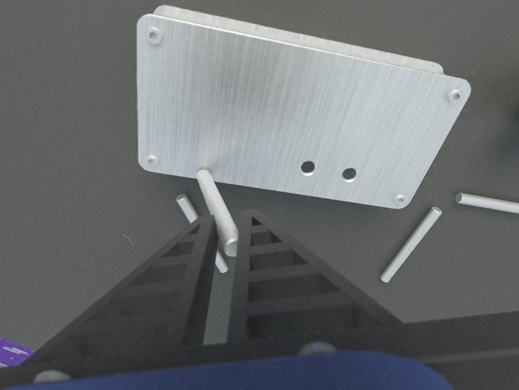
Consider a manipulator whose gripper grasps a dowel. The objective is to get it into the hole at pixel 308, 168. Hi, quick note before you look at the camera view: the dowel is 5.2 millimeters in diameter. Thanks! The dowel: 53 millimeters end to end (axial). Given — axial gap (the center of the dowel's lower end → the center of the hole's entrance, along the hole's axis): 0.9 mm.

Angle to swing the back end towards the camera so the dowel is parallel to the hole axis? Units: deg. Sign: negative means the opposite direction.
-12
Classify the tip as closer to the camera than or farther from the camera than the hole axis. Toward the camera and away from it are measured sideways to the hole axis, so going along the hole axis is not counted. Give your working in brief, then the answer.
Tip at (203, 175), hole at (308, 168)
Gap along the axis ≈ 0.9 mm
Pushed straight in, it lands at (203, 174)
Its miss has a component of 4.4 px farther from the camera
Scale that way ≈ 2.24 px/mm
Offset = 4.4 / 2.24 = 2.0 mm
=> Farther
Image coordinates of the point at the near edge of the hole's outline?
(308, 162)
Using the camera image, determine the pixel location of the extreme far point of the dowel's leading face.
(204, 182)
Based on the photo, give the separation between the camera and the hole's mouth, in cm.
13.1 cm
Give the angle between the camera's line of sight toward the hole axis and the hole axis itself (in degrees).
32°
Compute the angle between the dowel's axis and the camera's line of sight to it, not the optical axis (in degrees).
21°
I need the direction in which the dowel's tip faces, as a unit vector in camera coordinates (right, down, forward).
[-0.29, -0.38, 0.88]
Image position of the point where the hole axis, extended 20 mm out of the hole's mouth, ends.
(316, 199)
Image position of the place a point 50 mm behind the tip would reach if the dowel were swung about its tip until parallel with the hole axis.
(181, 277)
